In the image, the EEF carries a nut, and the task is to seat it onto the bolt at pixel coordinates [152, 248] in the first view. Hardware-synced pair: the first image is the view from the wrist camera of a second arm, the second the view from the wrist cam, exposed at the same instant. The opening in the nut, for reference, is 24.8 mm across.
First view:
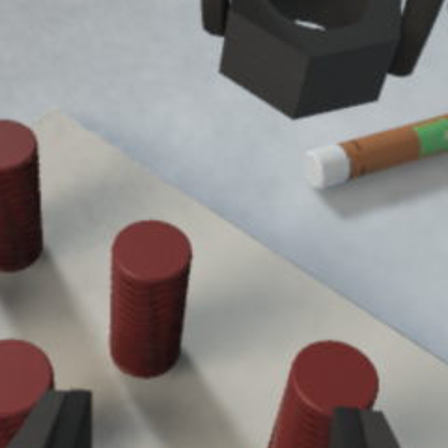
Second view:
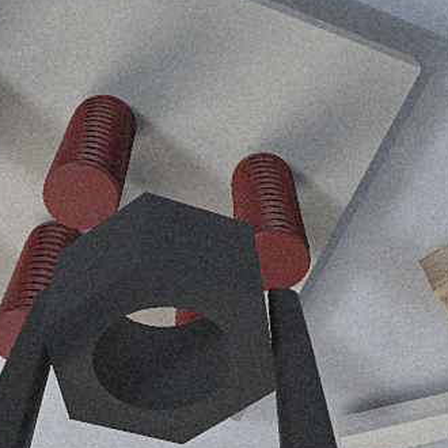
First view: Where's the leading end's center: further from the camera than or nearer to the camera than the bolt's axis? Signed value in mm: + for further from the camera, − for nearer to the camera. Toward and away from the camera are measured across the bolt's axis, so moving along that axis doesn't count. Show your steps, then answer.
The first view: leading end at (301,56), bolt at (152,248)
The second view: leading end at (164,280), bolt at (81,197)
Let g be the gap along the axis, d the offset away from the first view's camera, and s the offset to the right in the first view
s ≈ 31.9 mm
In the first view it looks 49.9 mm out along the axis: 0.63 g + 0.77 d - 0.07 s = 49.9
In the second view it looks 11.3 mm out along the axis: 0.54 g - 0.74 d - 0.4 s = 11.3
Solving: g = 64.7 mm, d = 14.7 mm
Answer: +14.7

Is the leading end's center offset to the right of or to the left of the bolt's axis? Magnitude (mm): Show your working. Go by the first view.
Leading end at (301,56), bolt at (152,248)
Gap along the axis ≈ 64.8 mm
Pushed straight on, it lands at (266,226)
Its miss has a component of 109.7 px to the right
Scale that way ≈ 3.44 px/mm
Offset = 109.7 / 3.44 = 31.9 mm
Answer: 31.9 mm right

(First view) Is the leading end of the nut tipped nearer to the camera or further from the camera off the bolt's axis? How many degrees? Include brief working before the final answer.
Leading end at (301,56)
10 mm back along its center line: (309,25)
If it were straight, that would be at (308,23)
The difference has a component of 2.0 px nearer to the camera
At about 2.55 px/mm, that's 2.0 / 2.55 = 0.8 mm
Its rear end leans asin(0.8 / 10) = 5° that way, so its leading end points further from the camera
Answer: 5° further
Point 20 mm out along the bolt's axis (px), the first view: (155,202)
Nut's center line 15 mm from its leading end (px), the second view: (163,337)
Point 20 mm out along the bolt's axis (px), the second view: (68,236)
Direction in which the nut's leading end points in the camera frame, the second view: [-0.06, -0.43, 0.90]
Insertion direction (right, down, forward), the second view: [-0.02, -0.36, 0.93]
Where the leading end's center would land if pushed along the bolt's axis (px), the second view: (177,137)
